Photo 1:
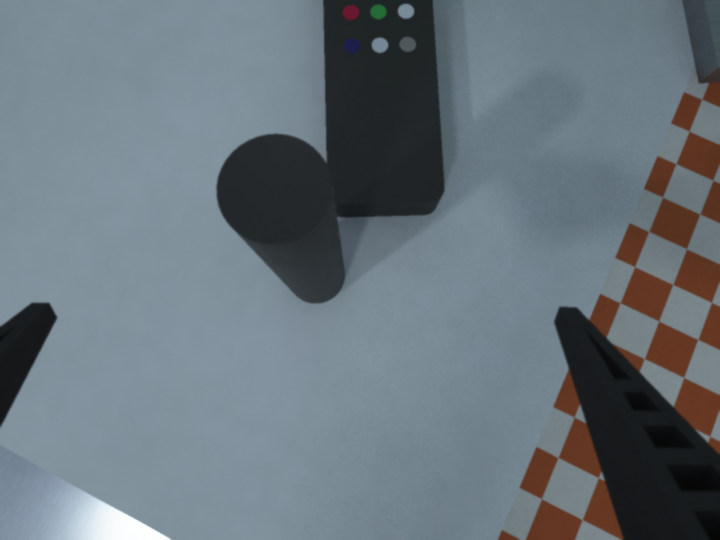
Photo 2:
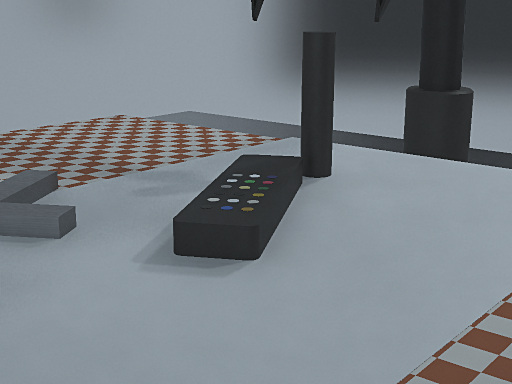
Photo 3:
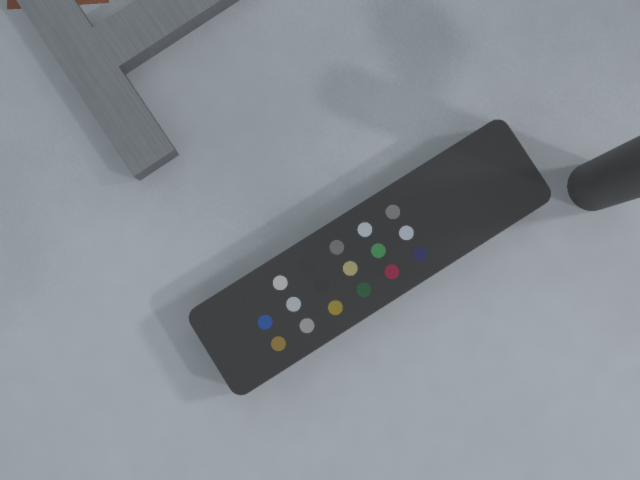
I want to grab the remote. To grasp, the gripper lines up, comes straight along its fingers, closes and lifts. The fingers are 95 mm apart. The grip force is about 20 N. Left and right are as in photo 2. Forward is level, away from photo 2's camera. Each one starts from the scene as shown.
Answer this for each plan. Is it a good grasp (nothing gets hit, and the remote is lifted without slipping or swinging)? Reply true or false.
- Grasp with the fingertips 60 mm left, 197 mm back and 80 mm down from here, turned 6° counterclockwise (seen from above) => false
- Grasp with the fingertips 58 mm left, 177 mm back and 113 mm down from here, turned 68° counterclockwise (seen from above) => false
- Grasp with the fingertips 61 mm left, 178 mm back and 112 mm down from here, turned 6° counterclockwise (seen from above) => true
